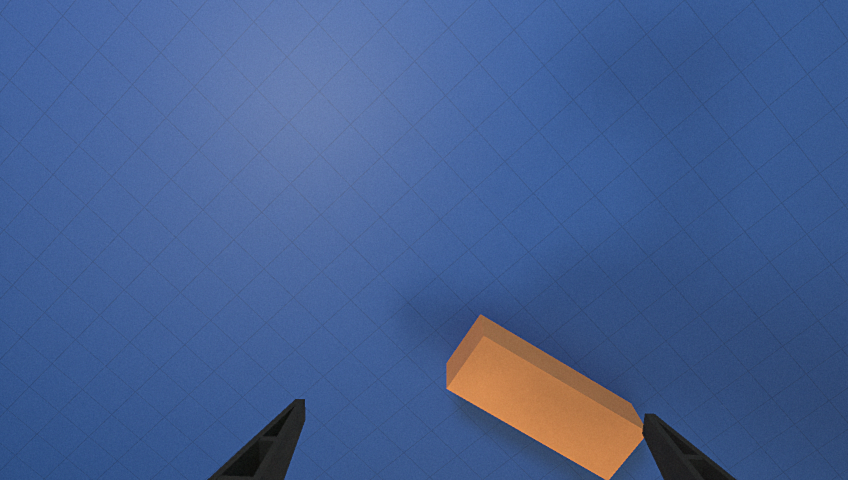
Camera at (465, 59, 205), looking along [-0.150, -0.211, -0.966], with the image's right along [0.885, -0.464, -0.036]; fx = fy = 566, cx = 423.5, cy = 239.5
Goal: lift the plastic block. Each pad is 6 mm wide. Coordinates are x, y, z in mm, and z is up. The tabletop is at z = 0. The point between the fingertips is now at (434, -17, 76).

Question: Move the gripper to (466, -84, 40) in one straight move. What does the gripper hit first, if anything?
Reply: Nothing

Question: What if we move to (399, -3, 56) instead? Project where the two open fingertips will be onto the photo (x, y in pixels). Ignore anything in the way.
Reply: (196, 384) and (488, 396)
